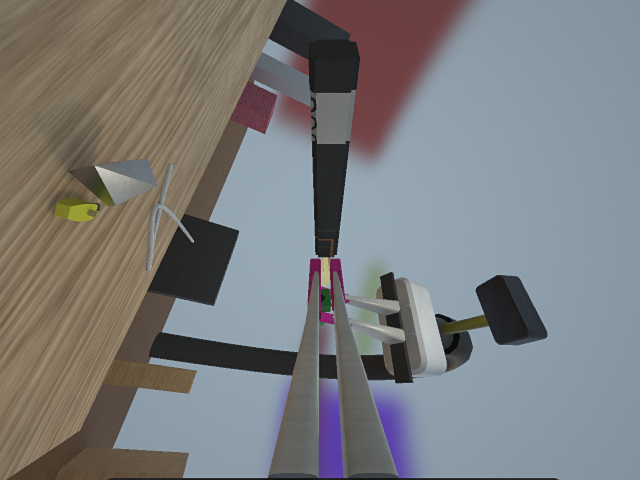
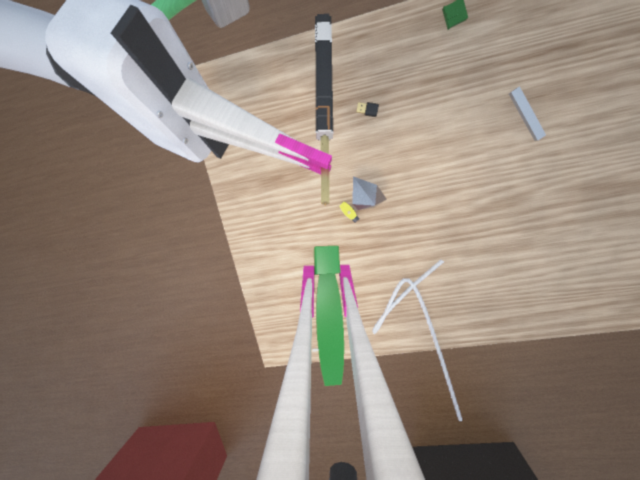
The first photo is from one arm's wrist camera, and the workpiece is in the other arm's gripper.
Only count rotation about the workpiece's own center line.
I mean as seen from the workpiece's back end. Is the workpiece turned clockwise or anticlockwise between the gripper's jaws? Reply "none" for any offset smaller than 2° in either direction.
clockwise
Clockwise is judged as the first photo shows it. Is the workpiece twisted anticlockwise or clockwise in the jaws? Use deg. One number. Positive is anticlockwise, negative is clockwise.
5
